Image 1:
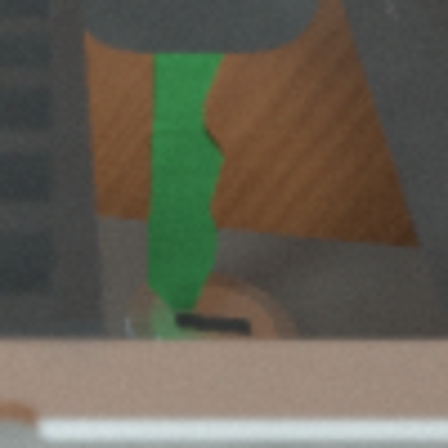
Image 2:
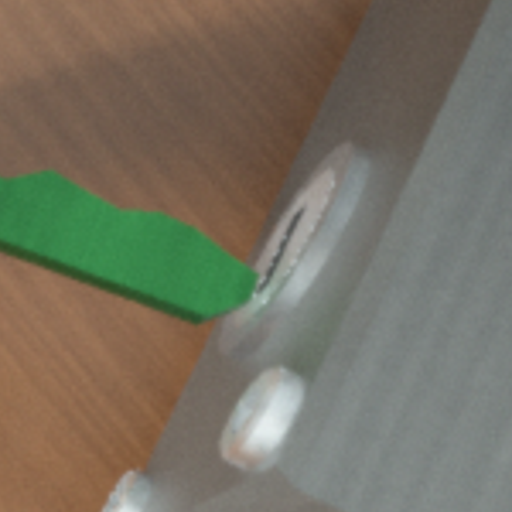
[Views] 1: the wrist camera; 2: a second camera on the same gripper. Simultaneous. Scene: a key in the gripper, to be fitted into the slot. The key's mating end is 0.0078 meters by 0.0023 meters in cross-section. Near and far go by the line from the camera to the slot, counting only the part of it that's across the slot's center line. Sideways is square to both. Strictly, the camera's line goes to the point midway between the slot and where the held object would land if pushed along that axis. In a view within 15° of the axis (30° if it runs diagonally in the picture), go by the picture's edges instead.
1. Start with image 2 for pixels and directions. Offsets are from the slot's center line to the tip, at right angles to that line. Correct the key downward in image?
No

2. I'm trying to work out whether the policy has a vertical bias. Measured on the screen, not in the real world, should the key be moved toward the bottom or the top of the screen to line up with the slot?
Top

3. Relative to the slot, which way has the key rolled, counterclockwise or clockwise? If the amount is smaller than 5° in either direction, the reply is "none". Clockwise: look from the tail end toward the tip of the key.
none

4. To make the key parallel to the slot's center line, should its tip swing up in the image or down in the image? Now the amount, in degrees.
5° down

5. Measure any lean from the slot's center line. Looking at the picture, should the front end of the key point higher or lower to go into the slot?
lower
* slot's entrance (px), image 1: [213, 324]
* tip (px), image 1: [183, 303]
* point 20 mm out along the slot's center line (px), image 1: [242, 162]
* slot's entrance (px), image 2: [281, 250]
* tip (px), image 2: [249, 292]
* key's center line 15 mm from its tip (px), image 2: [81, 229]
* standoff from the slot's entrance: 0.3 mm
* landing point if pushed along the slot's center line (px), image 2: [253, 293]
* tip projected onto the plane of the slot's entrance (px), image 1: [182, 306]

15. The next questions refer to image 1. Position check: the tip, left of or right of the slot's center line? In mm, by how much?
3.5 mm left

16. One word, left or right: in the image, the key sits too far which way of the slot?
left
